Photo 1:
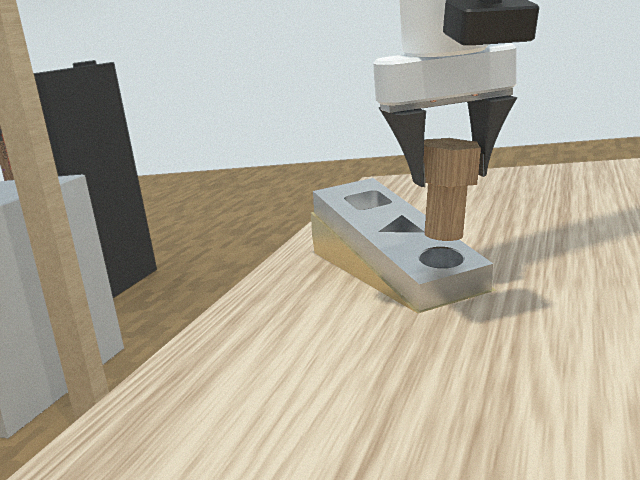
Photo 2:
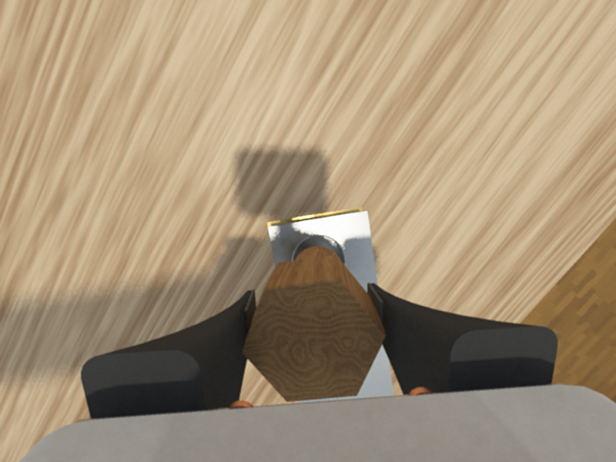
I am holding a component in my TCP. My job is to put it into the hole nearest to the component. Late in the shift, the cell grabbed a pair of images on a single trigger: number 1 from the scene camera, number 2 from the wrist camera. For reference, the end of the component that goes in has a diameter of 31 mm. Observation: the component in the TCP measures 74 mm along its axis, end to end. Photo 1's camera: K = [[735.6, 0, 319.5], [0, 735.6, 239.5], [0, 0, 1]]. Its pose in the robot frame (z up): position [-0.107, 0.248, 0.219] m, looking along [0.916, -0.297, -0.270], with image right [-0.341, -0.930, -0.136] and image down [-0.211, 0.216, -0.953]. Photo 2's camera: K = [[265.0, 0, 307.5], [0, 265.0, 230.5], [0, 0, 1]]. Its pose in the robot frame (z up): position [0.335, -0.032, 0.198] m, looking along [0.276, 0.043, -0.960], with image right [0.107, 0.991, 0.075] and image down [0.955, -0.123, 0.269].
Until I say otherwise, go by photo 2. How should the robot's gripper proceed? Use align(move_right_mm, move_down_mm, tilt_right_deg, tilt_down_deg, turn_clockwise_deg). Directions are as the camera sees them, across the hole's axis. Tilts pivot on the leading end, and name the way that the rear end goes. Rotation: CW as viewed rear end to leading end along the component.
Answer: align(2.4, -2.0, 6, -7, 0)
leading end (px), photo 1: (443, 234)
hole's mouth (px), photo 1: (441, 257)
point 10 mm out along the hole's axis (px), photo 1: (441, 246)
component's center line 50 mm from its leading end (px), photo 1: (448, 174)
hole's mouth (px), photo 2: (319, 261)
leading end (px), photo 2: (317, 270)
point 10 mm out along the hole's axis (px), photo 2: (320, 264)
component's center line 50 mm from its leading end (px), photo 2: (314, 309)
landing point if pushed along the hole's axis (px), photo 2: (315, 264)
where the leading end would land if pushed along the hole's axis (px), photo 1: (443, 255)
